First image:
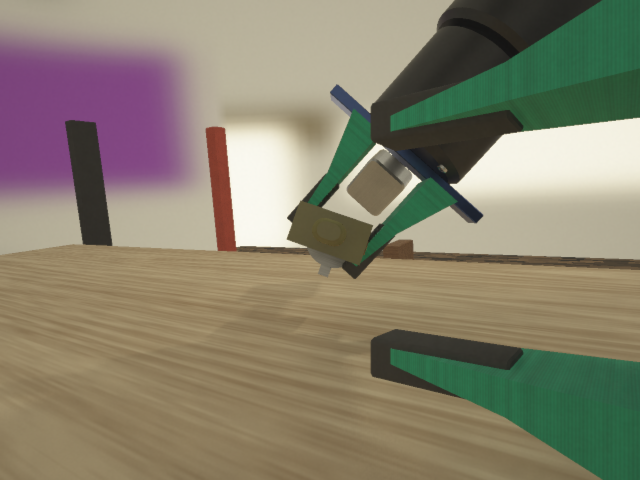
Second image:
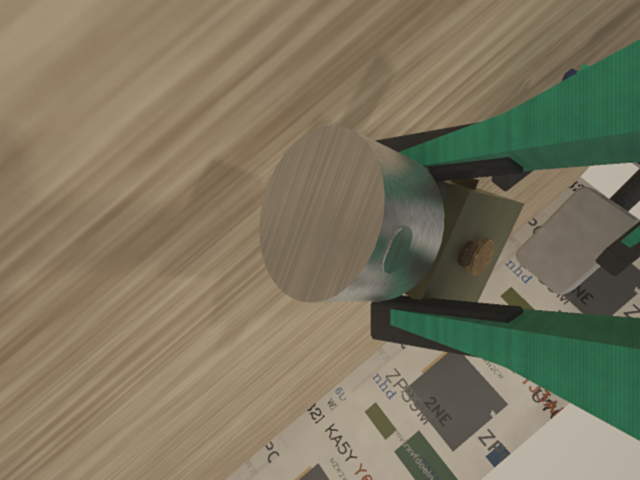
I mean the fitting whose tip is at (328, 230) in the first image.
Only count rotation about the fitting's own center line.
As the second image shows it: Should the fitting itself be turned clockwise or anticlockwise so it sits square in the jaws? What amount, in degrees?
23° anticlockwise

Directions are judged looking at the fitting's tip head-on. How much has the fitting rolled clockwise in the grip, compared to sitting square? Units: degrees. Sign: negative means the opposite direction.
-23

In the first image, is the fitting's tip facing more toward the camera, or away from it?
toward
